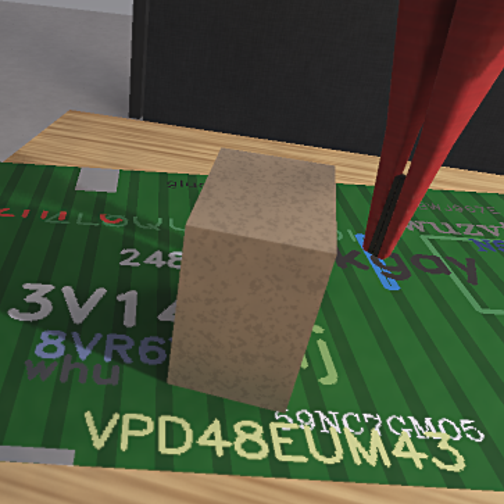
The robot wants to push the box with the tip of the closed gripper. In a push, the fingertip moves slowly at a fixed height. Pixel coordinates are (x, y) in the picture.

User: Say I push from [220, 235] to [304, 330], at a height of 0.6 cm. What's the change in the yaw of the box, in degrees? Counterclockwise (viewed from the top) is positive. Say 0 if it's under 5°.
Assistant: -41
